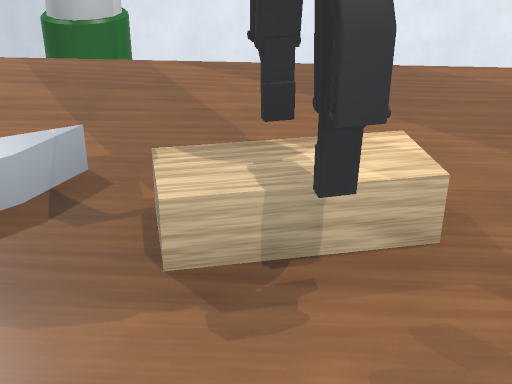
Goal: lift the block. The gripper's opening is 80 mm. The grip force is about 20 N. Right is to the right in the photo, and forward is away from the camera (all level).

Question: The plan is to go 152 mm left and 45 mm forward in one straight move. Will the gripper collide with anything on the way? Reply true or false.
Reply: false
